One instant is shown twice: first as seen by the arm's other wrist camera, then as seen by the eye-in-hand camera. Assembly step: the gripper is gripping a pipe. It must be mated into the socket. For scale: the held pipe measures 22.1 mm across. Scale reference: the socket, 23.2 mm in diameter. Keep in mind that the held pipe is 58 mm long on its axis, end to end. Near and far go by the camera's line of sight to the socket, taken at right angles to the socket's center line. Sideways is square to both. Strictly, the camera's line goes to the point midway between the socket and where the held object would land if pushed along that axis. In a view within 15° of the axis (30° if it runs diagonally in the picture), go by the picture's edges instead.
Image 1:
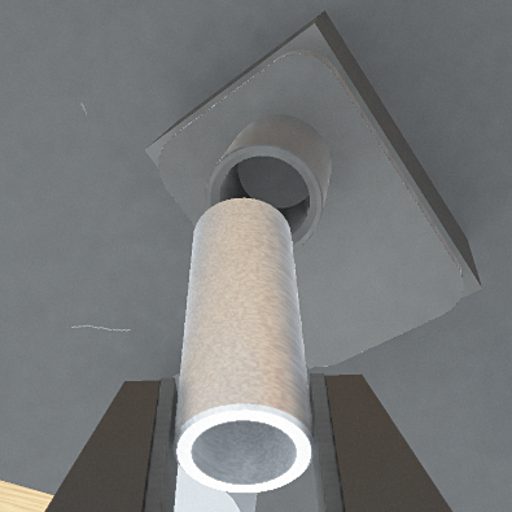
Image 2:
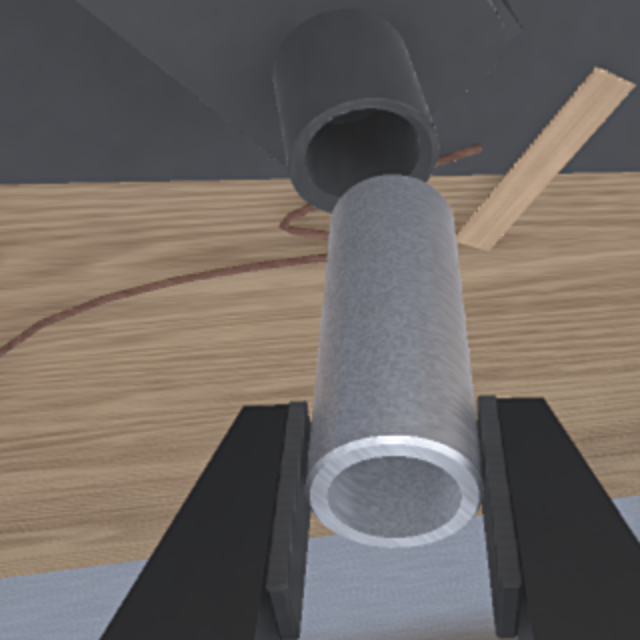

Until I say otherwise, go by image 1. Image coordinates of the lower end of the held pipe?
(242, 240)
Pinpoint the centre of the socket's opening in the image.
(262, 203)
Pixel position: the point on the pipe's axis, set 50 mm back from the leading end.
(243, 414)
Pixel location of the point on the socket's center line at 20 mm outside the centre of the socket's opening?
(248, 234)
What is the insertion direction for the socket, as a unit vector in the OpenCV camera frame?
[0.22, -0.45, 0.86]
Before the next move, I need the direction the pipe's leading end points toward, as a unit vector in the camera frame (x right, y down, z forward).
[0.03, -0.62, 0.78]
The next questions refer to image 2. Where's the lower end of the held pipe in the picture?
(392, 228)
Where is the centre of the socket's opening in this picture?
(364, 162)
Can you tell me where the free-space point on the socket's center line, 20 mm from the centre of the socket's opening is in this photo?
(383, 235)
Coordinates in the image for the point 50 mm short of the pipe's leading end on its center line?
(393, 448)
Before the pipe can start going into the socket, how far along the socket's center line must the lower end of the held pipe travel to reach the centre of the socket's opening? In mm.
19.9 mm
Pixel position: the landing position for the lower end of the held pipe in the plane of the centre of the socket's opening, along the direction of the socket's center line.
(372, 155)
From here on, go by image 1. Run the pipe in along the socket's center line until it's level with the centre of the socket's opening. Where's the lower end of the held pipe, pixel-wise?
(256, 208)
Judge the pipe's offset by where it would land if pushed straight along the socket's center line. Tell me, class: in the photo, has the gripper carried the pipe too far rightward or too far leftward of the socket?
It has carried it too far leftward.
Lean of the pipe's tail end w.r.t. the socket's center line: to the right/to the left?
right
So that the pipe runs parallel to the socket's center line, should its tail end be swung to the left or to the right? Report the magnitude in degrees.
left, 14 degrees
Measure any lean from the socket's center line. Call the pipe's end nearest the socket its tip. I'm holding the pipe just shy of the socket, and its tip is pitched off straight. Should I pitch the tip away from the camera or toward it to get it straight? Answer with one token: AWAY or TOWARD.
AWAY
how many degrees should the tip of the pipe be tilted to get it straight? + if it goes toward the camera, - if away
-6°
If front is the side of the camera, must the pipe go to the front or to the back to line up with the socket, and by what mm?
To the front, 2.0 mm.
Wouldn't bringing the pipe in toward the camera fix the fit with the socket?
Yes
